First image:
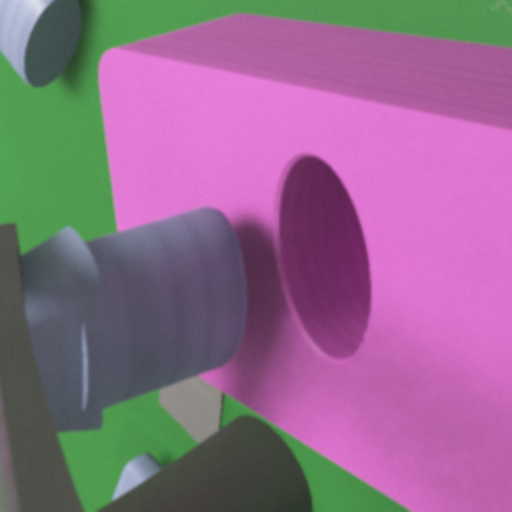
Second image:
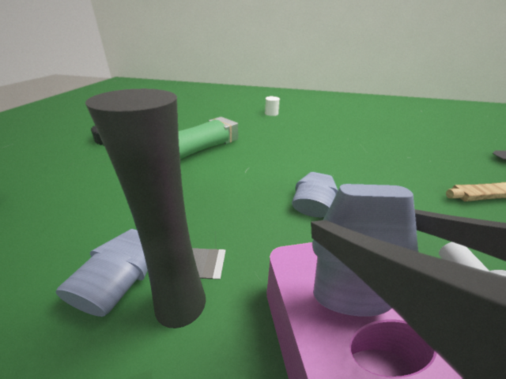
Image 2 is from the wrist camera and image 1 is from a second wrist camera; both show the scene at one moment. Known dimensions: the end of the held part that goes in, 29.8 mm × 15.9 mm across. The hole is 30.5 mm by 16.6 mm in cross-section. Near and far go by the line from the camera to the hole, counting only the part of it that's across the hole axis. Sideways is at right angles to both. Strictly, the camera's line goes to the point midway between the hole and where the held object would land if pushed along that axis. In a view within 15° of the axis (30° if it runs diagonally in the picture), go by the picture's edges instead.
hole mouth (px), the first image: (319, 260)
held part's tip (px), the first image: (217, 286)
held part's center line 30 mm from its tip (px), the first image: (36, 345)
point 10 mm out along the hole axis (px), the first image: (266, 284)
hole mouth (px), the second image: (393, 346)
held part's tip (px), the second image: (352, 298)
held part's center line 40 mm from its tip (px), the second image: (372, 205)
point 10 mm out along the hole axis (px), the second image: (403, 331)
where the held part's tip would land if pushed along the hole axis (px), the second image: (349, 306)
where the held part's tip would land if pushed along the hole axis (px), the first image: (245, 274)

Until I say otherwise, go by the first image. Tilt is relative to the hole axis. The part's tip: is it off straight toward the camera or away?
Toward, by 8°.

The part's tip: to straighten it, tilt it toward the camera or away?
Away, by 8°.

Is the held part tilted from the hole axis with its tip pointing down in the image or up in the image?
down

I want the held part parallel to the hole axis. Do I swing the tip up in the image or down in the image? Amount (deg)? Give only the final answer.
up, 5 degrees

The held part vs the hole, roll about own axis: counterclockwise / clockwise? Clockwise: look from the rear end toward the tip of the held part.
clockwise

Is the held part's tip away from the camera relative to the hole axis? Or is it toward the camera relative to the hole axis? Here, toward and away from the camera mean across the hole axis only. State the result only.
away

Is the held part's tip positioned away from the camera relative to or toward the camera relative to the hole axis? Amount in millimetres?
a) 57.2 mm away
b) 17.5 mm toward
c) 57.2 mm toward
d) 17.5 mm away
d

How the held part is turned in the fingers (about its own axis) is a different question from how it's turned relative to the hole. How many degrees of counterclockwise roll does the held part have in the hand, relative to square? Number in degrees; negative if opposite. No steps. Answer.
-17

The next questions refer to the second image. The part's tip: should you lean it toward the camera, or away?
away

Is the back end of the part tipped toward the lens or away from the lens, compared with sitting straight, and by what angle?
Away from the lens, 5°

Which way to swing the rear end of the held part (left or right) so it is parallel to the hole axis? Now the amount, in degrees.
right, 8 degrees

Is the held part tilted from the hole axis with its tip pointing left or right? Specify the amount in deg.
right, 8 degrees

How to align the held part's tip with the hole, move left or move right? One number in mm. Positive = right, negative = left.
+17.4

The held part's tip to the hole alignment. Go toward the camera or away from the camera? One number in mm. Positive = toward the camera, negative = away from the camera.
+2.9
